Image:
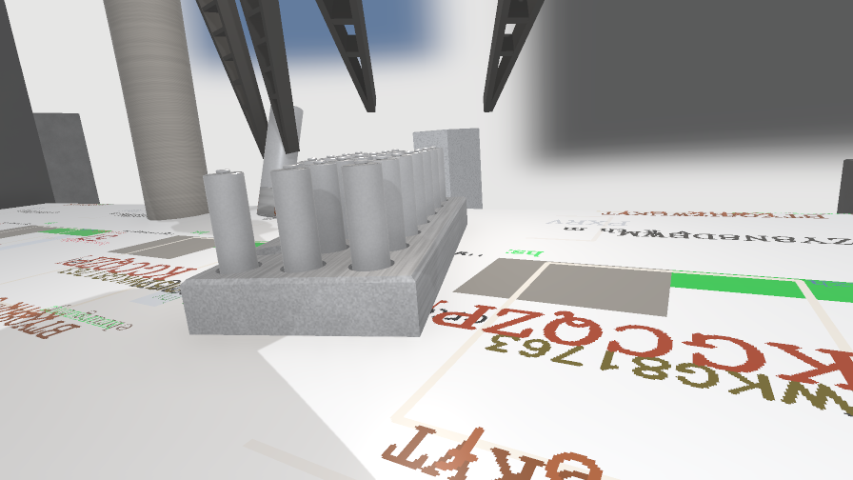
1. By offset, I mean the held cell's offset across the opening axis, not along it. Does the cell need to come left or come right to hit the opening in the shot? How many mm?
Left, 2.1 mm

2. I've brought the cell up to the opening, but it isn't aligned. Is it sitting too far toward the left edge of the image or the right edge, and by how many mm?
The right edge, 2.1 mm

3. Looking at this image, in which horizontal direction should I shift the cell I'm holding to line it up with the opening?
To the left.

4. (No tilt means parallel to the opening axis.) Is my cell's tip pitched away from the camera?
No.

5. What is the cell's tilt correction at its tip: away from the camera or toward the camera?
The tip needs 11° away from the camera.

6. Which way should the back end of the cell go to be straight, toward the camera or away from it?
Toward the camera, by 11°.

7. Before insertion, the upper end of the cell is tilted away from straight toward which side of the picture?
Right

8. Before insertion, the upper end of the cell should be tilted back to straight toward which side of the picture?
Left
